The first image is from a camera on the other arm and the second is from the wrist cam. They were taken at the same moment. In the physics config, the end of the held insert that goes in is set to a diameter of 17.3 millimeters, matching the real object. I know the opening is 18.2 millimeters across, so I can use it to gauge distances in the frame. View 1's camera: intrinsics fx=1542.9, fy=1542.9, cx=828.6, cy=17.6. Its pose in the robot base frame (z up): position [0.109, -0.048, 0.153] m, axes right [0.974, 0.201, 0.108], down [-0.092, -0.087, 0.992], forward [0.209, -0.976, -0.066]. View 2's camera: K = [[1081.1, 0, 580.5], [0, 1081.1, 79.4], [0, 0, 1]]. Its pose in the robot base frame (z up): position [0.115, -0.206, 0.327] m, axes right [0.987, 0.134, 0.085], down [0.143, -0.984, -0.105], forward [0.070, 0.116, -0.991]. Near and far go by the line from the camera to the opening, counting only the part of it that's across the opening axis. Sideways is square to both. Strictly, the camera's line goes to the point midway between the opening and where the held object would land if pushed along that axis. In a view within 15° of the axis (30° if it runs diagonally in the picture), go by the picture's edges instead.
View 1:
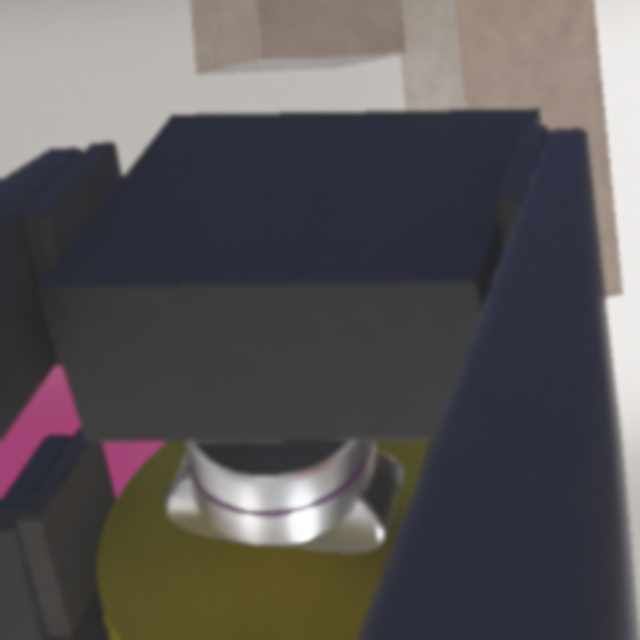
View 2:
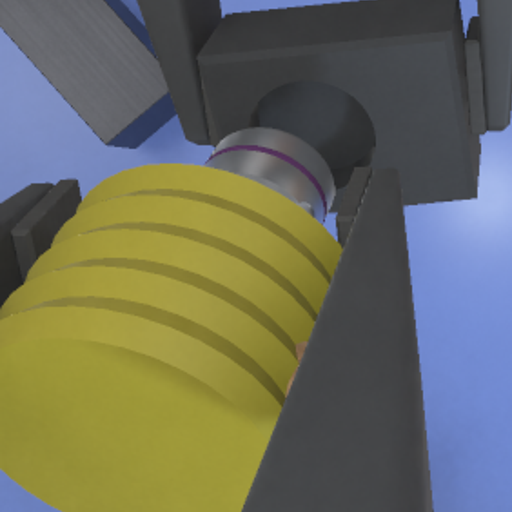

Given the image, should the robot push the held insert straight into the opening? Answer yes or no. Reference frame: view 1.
No. Swing the held insert's tail end 6° right and 13° toward the camera, pivoting on its tip. Move the held insert 3 mm right and 3 mm toward the camera. Then guide it straight in.
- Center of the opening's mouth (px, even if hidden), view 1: (299, 344)
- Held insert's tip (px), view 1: (279, 405)
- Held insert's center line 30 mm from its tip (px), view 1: (294, 586)
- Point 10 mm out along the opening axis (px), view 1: (318, 427)
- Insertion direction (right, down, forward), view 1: [-0.03, -0.89, -0.45]
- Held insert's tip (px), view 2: (275, 175)
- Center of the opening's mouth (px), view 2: (312, 138)
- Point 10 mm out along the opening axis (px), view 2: (298, 172)
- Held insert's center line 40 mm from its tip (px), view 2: (142, 414)
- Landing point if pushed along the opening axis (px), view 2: (287, 146)
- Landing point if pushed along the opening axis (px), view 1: (262, 338)
